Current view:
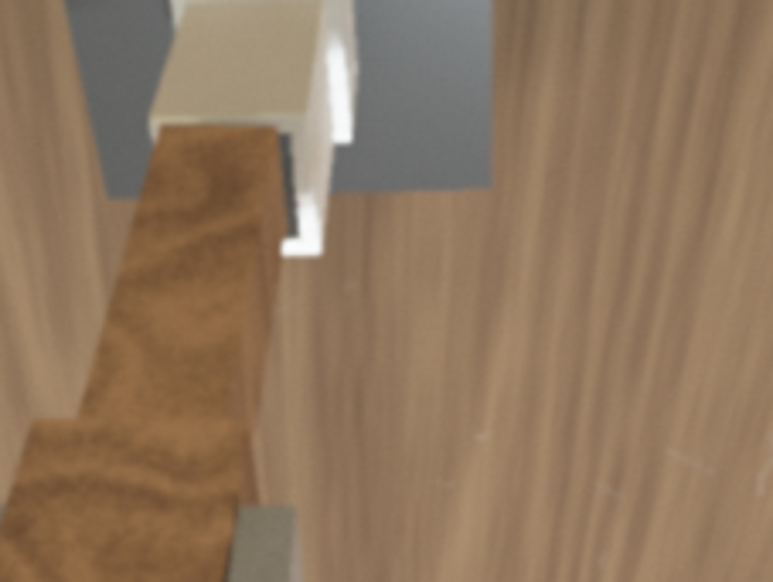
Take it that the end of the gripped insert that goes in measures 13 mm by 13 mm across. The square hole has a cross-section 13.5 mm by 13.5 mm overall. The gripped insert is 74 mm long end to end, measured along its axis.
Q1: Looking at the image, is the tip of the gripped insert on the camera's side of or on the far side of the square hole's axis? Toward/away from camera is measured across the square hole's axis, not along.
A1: Camera's side
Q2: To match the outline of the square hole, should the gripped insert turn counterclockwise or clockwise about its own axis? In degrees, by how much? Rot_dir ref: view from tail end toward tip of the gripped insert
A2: 2 degrees counterclockwise
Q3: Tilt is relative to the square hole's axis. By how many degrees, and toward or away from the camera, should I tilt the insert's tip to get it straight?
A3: 3 degrees, away from the camera.
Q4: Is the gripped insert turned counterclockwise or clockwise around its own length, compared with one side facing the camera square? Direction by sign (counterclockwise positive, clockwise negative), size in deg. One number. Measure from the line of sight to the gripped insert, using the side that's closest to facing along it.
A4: 17
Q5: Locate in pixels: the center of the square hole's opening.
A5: (237, 190)
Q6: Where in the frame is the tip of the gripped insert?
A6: (226, 175)
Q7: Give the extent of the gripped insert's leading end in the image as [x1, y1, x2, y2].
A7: [166, 126, 282, 220]
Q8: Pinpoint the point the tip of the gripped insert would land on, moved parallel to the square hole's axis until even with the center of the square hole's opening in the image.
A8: (228, 163)
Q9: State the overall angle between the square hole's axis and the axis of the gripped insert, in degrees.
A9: 3
